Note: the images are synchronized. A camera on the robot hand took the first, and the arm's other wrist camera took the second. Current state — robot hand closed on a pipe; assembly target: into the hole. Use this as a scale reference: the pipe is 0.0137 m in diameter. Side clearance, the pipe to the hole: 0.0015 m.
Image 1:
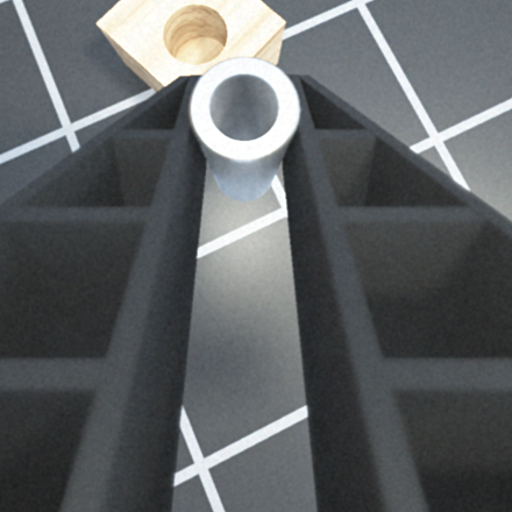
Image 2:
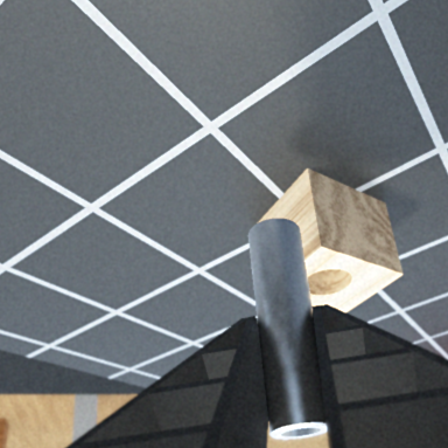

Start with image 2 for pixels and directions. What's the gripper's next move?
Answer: Move the pipe 13 mm to the right and 35 mm further from the camera. Then guide it straight in.
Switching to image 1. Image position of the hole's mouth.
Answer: x=195, y=34
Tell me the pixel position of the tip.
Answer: x=244, y=171
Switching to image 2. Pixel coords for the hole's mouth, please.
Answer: x=327, y=282
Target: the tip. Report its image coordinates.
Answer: x=274, y=234
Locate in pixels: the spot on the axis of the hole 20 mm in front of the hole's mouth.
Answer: x=336, y=337
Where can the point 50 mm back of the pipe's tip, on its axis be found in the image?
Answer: x=299, y=423
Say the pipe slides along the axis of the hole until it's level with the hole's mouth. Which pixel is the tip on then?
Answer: x=272, y=223
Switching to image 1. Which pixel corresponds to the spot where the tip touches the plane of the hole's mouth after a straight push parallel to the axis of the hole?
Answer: x=244, y=173
